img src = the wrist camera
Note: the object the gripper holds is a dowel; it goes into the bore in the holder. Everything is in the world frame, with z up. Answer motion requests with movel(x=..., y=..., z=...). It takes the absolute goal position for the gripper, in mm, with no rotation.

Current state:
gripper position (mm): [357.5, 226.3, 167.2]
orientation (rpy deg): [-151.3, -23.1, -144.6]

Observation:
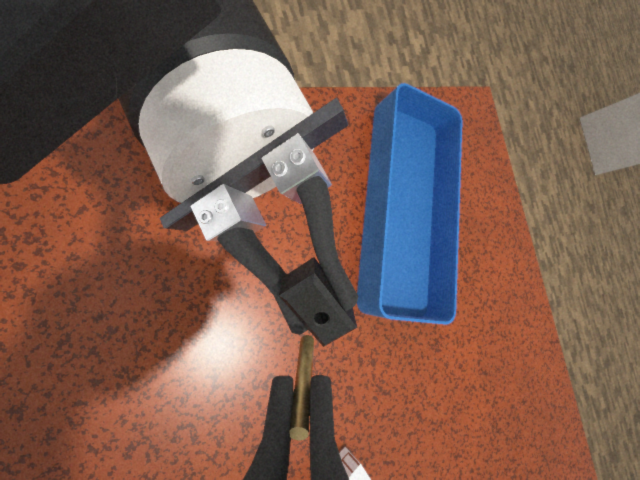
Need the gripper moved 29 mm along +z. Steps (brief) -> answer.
Now at [357.5, 226.3, 167.2]
Move by [0.0, 0.0, 29.0]
x: 357.5 + 0.0 = 357.5
y: 226.3 + 0.0 = 226.3
z: 167.2 + 29.0 = 196.2
Answer: movel(x=357.5, y=226.3, z=196.2)

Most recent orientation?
[-151.3, -23.1, -144.6]
